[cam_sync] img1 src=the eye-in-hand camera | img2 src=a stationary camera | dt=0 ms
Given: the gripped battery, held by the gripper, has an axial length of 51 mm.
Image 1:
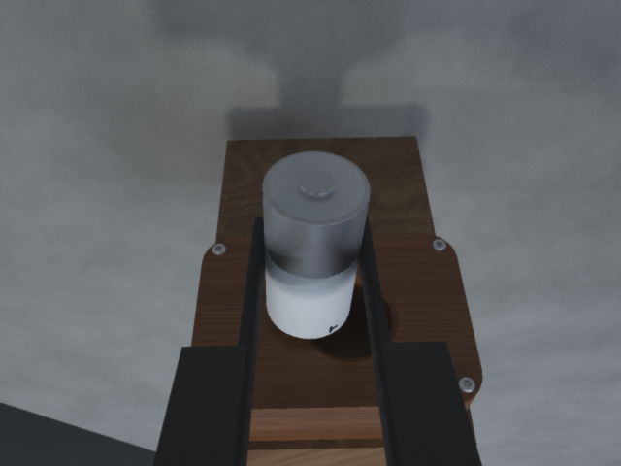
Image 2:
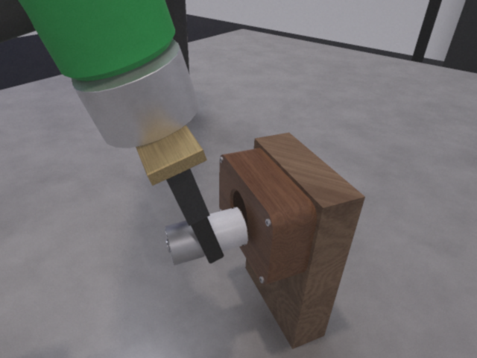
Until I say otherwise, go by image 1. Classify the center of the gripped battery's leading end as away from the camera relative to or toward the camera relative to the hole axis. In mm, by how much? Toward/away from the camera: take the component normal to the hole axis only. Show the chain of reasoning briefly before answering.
Image 1: tip at [308, 302], hole at [349, 315]
Image 2: tip at [241, 225], hole at [238, 209]
Let g be the gap along the axis, d the offset away from image 1's camera, and s the offset to the right in image 1
s ≈ -12.8 mm
In image 1 it looks 2.6 mm out along the axis: 0.48 g + 0.88 d + 0.07 s = 2.6
In image 2 it looks 0.3 mm out along the axis: 0.94 g + 0.23 d + 0.23 s = 0.3
Solving: g = 2.9 mm, d = 2.4 mm
Answer: 2.4 mm away
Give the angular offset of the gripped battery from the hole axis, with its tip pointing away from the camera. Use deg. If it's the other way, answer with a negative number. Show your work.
Tip at [308, 302]
50 mm back along its center line: [316, 185]
If it were straight, that would be at [304, 196]
The difference has a component of 12.4 px away from the camera
At about 3.15 px/mm, that's 12.4 / 3.15 = 3.9 mm
Its back end leans asin(3.9 / 50) = 4° that way, so its tip points toward the camera
Answer: -4
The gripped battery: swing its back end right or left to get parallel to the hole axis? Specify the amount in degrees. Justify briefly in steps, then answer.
Tip at [308, 302]
50 mm back along its center line: [316, 185]
If it were straight, that would be at [304, 196]
The difference has a component of 11.3 px right
At about 4.2 px/mm, that's 11.3 / 4.2 = 2.7 mm
Its back end leans asin(2.7 / 50) = 3° that way, so its tip points left
Answer: 3° left
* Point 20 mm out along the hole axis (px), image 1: [352, 281]
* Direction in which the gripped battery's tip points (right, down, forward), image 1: [-0.04, 0.66, 0.75]
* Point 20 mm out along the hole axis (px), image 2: [211, 216]
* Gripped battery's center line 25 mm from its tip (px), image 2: [206, 235]
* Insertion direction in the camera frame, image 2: [0.92, -0.19, 0.35]
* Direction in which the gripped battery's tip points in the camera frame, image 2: [0.94, -0.22, 0.26]
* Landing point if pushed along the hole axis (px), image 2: [245, 224]
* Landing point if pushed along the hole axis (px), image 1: [308, 307]
